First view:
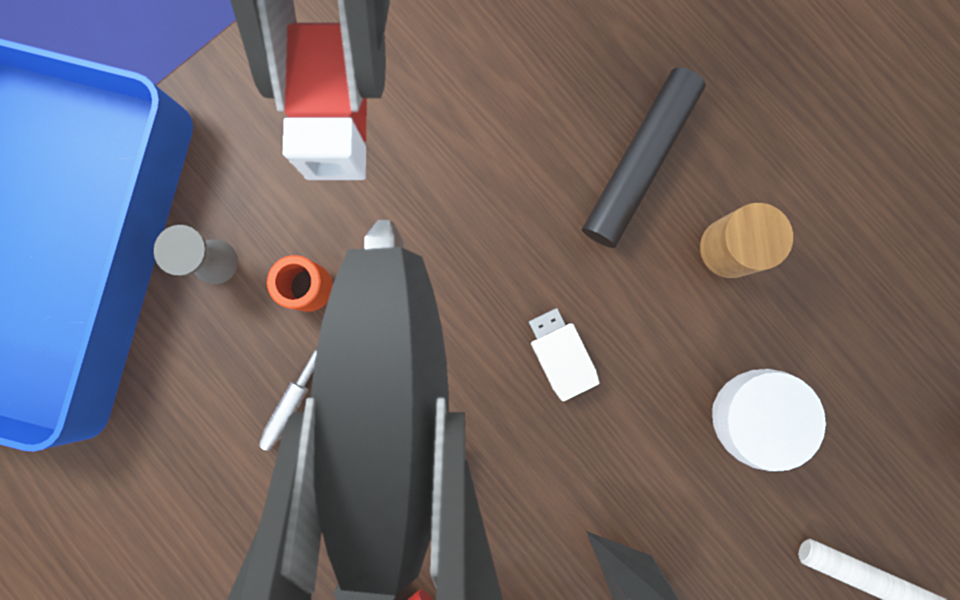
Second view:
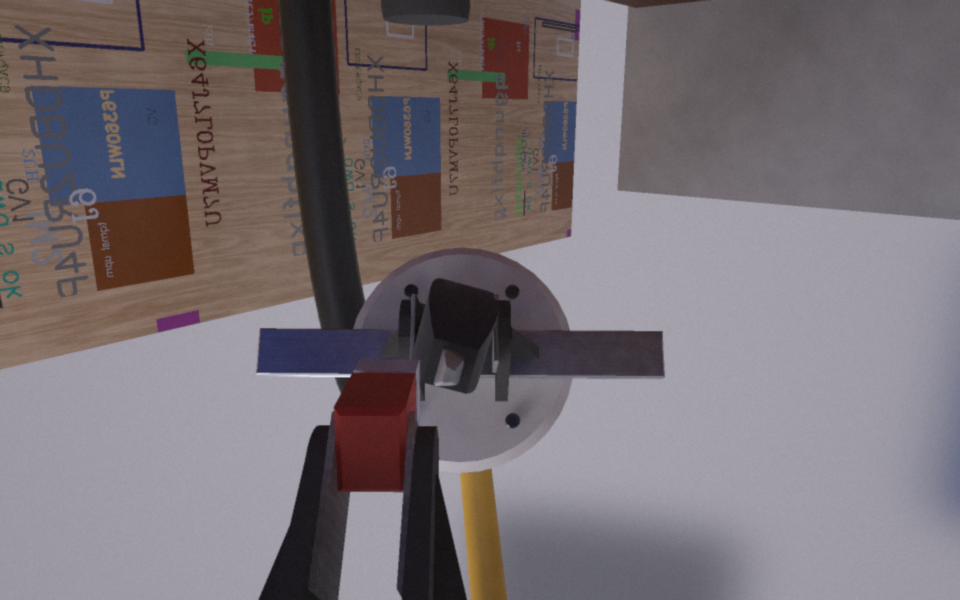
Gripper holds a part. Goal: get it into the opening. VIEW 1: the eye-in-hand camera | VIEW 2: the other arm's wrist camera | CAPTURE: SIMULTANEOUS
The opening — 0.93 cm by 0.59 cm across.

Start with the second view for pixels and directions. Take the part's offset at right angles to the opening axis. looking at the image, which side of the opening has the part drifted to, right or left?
right

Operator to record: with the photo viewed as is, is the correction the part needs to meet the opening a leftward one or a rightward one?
Leftward

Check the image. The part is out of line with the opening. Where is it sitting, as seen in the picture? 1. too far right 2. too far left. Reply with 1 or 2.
1

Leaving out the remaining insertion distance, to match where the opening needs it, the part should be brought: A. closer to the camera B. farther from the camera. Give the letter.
B

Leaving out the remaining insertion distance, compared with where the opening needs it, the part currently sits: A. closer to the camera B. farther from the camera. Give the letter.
A
